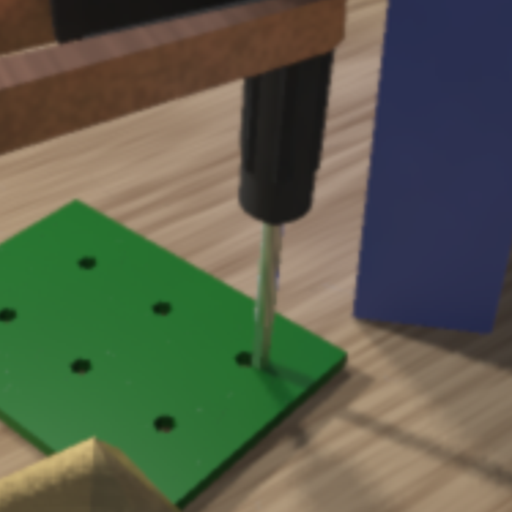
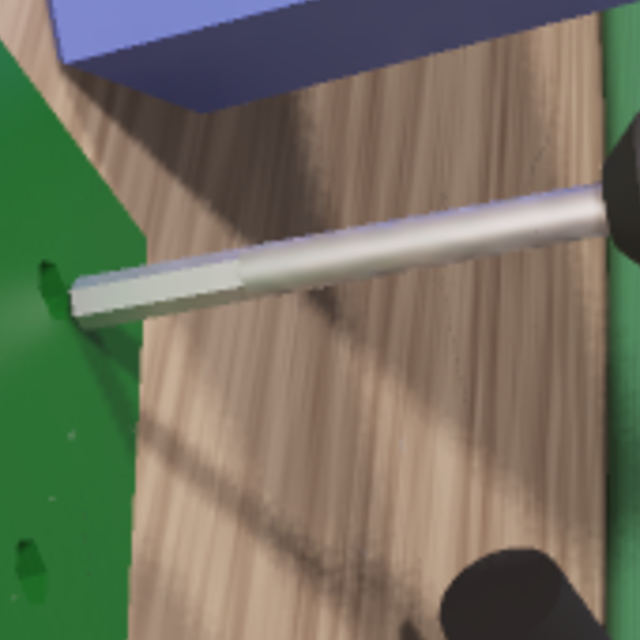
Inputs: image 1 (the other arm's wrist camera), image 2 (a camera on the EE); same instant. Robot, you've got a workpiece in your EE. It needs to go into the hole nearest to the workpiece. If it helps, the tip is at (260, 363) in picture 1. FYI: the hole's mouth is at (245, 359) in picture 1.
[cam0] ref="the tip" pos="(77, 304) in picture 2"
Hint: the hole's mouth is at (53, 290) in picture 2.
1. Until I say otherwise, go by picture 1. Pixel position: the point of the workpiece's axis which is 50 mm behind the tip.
(284, 102)
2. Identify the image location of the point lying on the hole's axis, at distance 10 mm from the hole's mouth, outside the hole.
(247, 312)
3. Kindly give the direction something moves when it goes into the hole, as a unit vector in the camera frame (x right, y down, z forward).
[0.01, 0.79, 0.62]
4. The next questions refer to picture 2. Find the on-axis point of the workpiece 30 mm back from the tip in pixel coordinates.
(592, 210)
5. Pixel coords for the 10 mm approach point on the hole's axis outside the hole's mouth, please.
(222, 247)
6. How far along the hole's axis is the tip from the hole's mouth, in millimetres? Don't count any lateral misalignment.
0.2 mm
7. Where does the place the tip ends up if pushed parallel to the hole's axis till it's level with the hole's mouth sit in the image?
(73, 305)
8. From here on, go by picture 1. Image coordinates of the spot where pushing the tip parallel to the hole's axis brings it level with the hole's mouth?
(260, 364)
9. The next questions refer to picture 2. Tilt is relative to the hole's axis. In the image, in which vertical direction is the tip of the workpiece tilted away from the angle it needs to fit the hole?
Up
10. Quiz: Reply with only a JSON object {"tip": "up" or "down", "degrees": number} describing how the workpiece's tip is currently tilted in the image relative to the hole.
{"tip": "up", "degrees": 3.9}
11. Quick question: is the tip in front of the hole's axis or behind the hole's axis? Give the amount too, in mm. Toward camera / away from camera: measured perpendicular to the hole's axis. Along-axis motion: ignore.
behind, 2.3 mm
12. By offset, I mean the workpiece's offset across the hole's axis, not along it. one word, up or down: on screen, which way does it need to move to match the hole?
up
